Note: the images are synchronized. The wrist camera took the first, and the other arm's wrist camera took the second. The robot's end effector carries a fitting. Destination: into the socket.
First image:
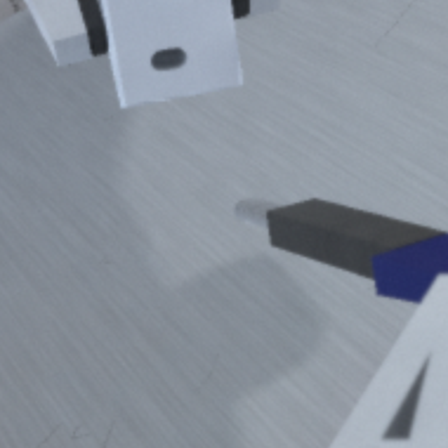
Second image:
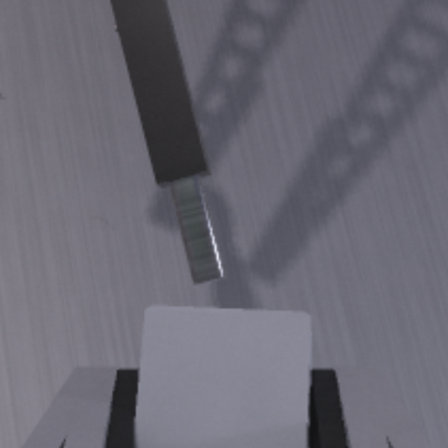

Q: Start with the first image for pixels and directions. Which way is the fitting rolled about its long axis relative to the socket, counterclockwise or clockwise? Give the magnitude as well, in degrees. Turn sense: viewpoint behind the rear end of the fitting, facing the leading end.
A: Clockwise, 4 deg
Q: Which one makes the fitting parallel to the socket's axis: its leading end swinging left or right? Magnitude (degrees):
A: Right, 19 deg
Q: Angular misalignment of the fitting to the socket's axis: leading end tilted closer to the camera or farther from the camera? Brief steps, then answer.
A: Leading end at [248, 208]
30 mm back along its center line: [367, 243]
If it were straight, that would be at [296, 329]
The difference has a component of 42.0 px closer to the camera
At about 8.3 px/mm, that's 42.0 / 8.3 = 5.1 mm
Its rear end leans asin(5.1 / 30) = 10° that way, so its leading end points farther from the camera
Answer: Farther
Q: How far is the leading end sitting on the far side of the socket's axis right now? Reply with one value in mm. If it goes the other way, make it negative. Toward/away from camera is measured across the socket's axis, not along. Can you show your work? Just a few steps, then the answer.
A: The first image: leading end at [248, 208], socket at [169, 59]
The second image: leading end at [210, 281], socket at [246, 338]
Let g be the gap along the axis, d the offset away from the first image's camera, and s the offset to the right in the first image
s ≈ 2.7 mm
In the first image it looks 20.4 mm out along the axis: 0.34 g + 0.94 d - 0.02 s = 20.4
In the second image it looks 6.4 mm out along the axis: 0.97 g - 0.23 d + 0.02 s = 6.4
Solving: g = 10.8 mm, d = 17.9 mm
Answer: +17.9
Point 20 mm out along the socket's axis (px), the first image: [189, 117]
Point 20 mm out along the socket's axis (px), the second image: [257, 152]
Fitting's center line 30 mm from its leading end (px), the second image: [148, 38]
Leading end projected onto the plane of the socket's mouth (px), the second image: [204, 372]
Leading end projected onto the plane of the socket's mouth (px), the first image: [235, 174]
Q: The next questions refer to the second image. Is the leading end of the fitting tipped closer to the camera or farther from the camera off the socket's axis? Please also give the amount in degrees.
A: Farther, 12 deg
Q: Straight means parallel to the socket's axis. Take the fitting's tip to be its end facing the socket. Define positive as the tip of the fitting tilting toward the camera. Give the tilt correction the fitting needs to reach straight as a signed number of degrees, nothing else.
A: 12
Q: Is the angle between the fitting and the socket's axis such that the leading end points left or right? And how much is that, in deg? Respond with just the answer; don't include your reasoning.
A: Right, 18 deg
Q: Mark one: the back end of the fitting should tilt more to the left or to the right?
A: right
